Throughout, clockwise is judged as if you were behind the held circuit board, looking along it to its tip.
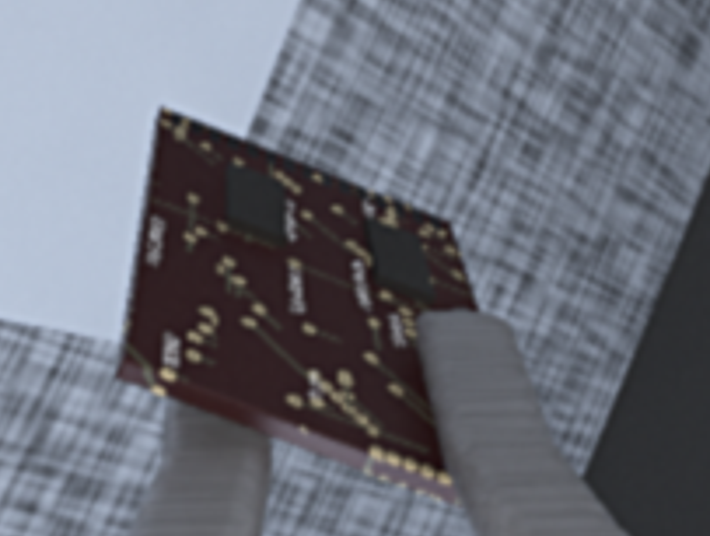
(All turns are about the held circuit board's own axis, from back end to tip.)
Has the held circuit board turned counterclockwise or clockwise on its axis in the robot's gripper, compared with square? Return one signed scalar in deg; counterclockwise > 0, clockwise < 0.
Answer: -24.0
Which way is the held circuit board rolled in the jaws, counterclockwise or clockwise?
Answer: clockwise
